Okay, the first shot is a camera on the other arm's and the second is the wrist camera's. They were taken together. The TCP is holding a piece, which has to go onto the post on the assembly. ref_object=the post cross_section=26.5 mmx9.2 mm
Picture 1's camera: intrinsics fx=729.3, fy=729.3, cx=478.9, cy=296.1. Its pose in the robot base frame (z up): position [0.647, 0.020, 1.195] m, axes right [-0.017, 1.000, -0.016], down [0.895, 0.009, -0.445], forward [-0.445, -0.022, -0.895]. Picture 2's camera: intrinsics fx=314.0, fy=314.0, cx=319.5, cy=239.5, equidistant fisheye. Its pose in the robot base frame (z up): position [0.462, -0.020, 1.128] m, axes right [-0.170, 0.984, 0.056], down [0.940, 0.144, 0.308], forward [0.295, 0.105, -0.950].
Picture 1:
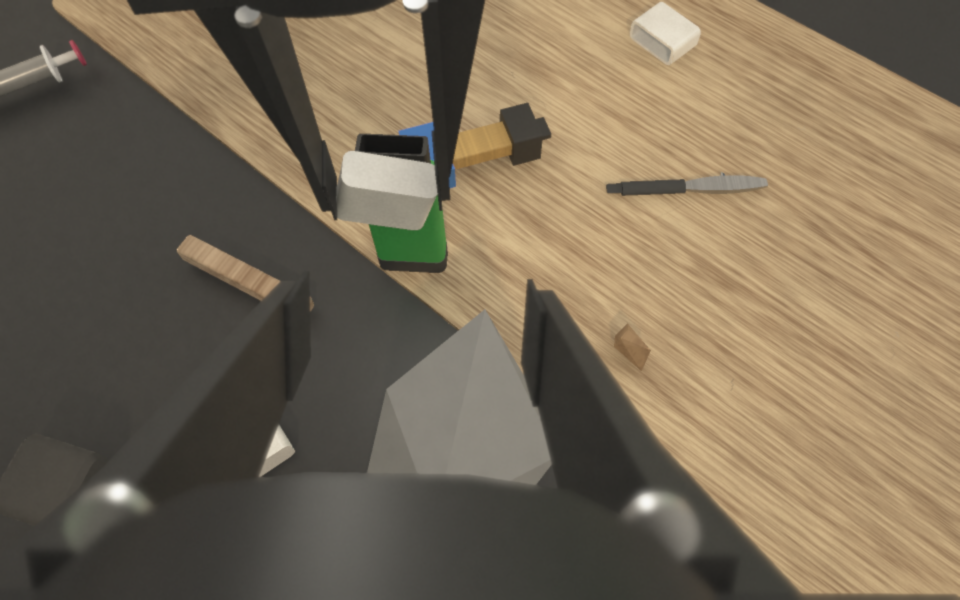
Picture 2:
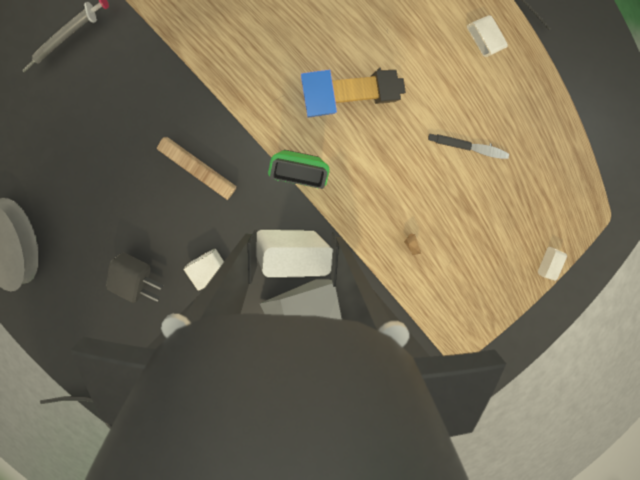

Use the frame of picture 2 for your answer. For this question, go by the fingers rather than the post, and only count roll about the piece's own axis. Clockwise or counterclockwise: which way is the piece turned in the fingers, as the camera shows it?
clockwise
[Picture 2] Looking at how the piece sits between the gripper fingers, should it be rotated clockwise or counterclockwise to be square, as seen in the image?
Counterclockwise
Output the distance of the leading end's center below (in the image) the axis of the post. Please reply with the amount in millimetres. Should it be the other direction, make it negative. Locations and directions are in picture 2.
31.9
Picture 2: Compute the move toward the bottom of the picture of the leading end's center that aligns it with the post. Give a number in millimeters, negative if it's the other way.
-31.9
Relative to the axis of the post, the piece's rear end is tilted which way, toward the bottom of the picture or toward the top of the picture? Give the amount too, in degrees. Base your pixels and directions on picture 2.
Down, 4°
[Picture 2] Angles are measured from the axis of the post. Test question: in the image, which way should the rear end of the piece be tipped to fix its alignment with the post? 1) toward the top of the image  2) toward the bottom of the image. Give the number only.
1
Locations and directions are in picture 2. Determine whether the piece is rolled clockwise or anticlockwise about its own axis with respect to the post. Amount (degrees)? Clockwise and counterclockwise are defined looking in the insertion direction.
Anticlockwise, 5°
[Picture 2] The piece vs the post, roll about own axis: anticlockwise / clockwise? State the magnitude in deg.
Anticlockwise, 5°
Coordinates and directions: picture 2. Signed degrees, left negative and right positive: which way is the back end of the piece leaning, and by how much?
+17°
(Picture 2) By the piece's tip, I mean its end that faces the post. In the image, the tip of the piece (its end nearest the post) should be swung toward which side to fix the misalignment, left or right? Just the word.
right
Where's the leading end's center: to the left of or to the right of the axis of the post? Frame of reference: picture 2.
Left
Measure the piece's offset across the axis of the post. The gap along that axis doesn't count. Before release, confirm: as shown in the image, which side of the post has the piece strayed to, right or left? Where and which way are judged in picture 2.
Left
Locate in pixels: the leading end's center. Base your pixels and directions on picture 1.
[379, 208]
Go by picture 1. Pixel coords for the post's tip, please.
[391, 144]
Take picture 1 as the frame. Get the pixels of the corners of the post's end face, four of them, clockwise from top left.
[357, 133], [428, 136], [426, 156], [354, 153]
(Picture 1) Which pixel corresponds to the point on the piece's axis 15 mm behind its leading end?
[387, 185]
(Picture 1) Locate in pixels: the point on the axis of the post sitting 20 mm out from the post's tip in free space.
[384, 107]
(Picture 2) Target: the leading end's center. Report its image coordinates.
[286, 243]
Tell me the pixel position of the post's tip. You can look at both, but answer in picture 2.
[298, 174]
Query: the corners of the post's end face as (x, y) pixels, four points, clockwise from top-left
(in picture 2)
[273, 159], [328, 170], [324, 189], [269, 178]
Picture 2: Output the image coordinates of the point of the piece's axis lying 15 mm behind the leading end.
[295, 256]
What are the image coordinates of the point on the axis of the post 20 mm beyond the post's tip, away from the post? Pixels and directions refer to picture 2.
[298, 179]
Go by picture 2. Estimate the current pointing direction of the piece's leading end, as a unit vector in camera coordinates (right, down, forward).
[-0.35, -0.36, 0.87]
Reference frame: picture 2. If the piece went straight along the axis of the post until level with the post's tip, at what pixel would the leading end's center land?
[286, 239]
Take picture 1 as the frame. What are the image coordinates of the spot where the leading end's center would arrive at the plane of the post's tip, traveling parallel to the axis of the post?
[382, 219]
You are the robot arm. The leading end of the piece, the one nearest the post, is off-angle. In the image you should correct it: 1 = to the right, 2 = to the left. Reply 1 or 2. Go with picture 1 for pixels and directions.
1
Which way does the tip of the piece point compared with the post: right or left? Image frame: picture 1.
Left
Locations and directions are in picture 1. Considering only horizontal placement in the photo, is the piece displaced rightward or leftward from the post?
It's displaced leftward.
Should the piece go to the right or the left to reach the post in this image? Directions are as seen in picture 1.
The right
